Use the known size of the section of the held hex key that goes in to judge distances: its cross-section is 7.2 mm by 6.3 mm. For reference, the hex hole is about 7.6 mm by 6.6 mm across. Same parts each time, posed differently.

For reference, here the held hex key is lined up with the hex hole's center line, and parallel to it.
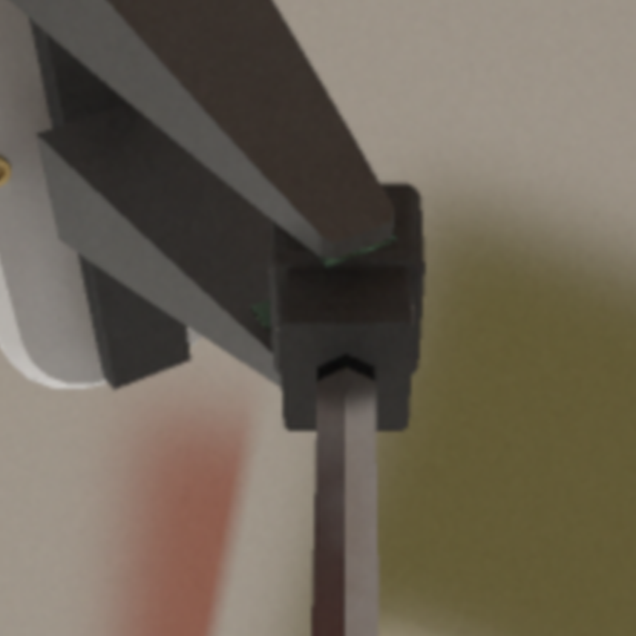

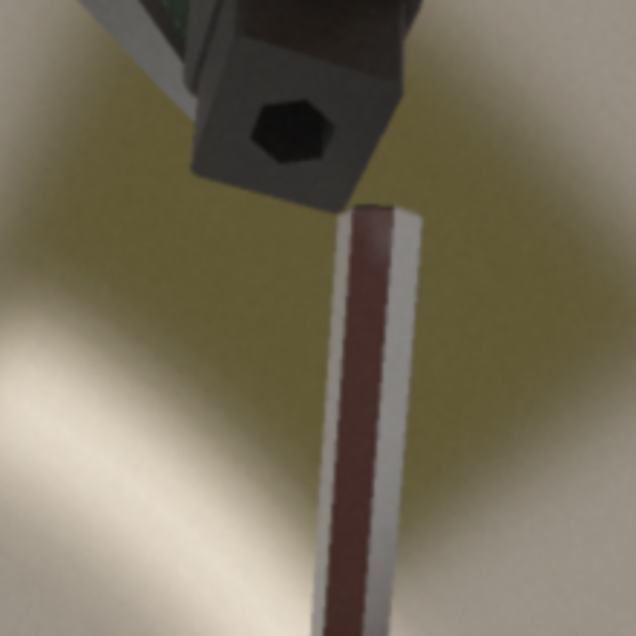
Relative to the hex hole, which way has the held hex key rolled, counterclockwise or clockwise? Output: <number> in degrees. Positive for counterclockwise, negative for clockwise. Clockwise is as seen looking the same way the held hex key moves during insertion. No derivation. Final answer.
0.2
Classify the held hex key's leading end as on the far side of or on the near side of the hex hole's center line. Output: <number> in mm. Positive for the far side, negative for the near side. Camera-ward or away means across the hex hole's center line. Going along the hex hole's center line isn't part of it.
3.3
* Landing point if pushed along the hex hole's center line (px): (381, 164)
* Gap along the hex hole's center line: 5.3 mm

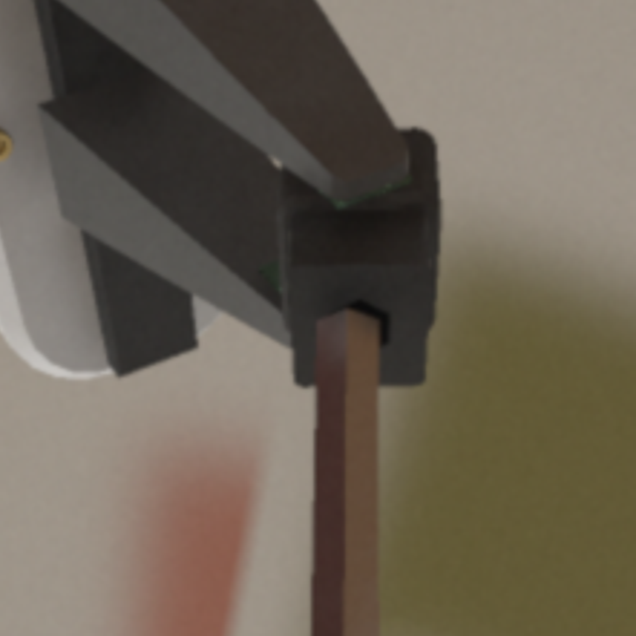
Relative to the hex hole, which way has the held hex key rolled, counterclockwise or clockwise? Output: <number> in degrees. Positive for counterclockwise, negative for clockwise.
0.8
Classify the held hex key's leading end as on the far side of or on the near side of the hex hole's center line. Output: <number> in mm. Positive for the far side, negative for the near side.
-1.2
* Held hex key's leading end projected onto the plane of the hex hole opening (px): (347, 319)
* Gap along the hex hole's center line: 1.5 mm

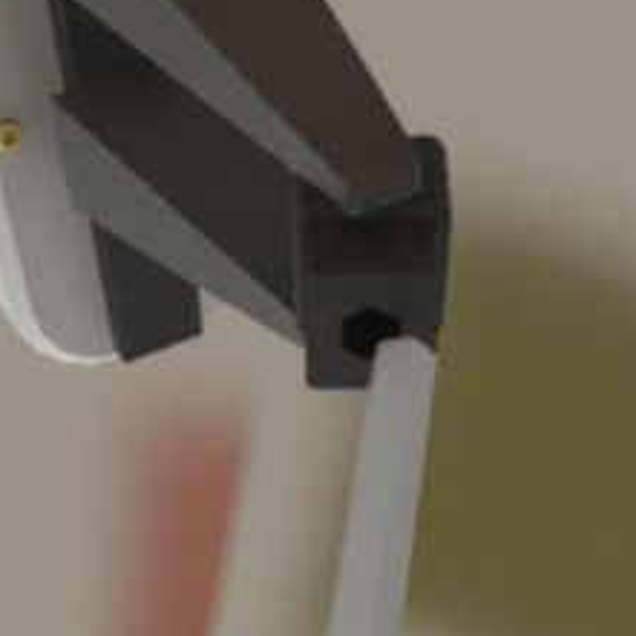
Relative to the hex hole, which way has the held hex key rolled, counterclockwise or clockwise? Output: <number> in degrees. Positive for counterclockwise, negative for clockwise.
-12.4
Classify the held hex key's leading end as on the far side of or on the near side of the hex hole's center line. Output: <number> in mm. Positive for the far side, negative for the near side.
-0.1
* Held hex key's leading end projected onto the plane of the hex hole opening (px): (403, 332)
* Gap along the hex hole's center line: 4.1 mm

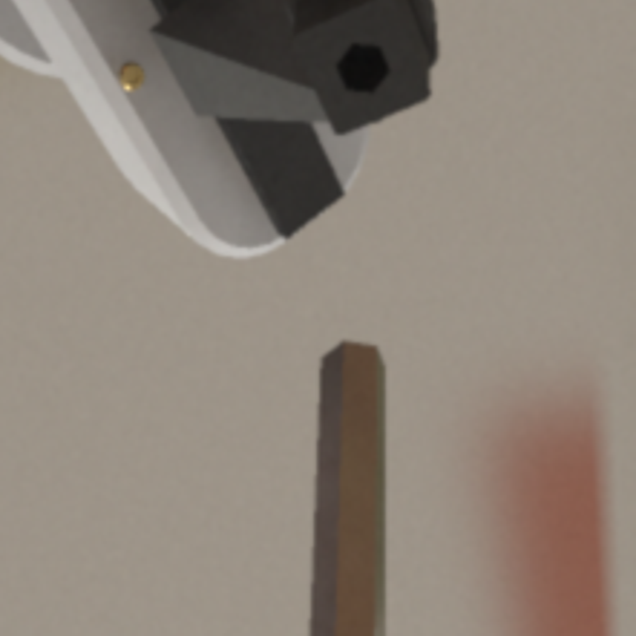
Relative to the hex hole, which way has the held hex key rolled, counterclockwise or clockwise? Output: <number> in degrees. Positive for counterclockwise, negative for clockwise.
-6.4
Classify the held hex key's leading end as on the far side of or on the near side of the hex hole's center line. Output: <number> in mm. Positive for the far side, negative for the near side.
0.6
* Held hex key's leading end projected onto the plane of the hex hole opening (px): (353, 73)
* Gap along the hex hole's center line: 58.5 mm

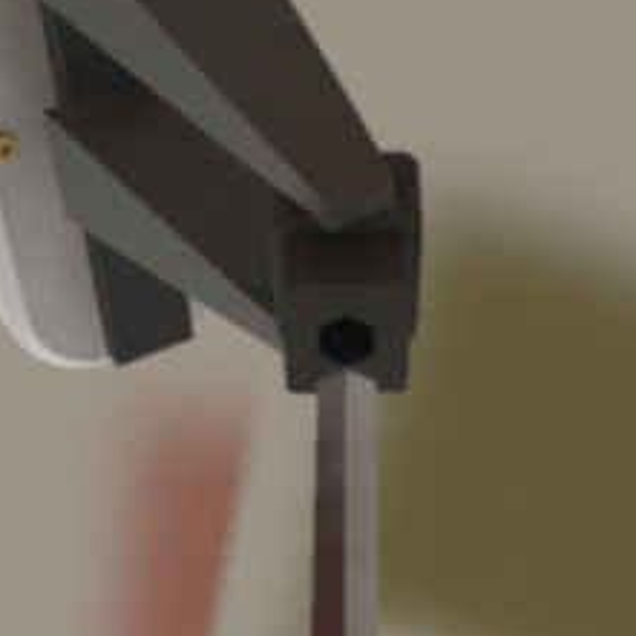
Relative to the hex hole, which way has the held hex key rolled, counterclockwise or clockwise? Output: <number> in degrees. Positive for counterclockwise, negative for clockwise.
0.0
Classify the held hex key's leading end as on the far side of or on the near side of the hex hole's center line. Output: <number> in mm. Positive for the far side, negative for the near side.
0.0
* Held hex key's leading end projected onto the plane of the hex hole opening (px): (346, 341)
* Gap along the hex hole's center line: 8.5 mm

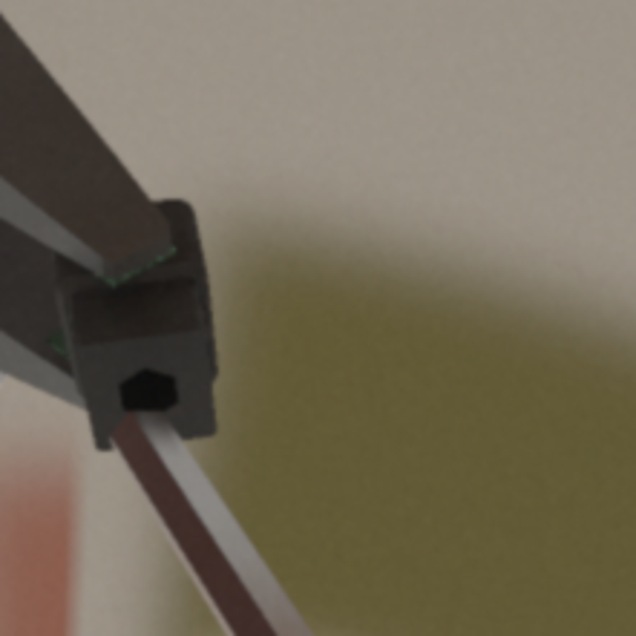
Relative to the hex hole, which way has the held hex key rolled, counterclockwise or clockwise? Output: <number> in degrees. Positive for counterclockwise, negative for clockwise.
6.9
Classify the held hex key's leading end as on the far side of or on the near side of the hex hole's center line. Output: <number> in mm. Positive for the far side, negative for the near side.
-0.7
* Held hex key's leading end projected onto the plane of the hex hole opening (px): (132, 390)
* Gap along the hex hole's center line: 7.1 mm

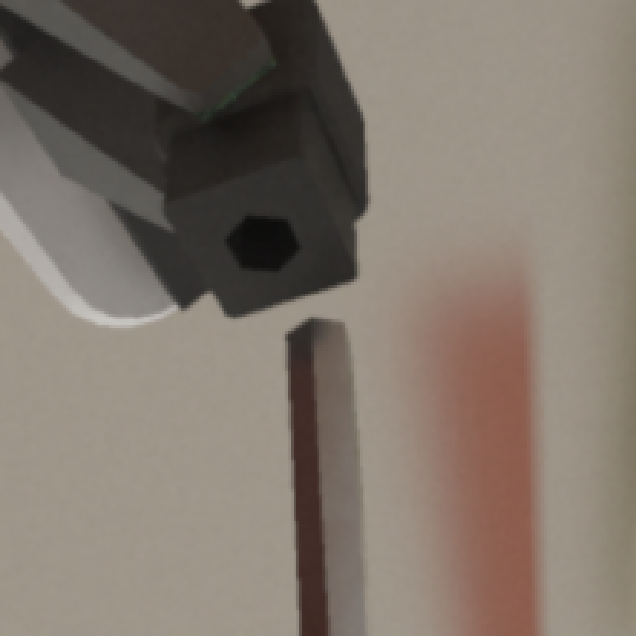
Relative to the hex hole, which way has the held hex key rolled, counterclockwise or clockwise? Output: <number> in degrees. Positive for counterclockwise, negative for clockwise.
-8.8
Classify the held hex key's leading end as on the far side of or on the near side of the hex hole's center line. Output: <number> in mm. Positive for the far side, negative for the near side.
11.6
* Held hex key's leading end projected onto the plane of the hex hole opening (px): (318, 332)
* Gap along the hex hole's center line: 0.5 mm
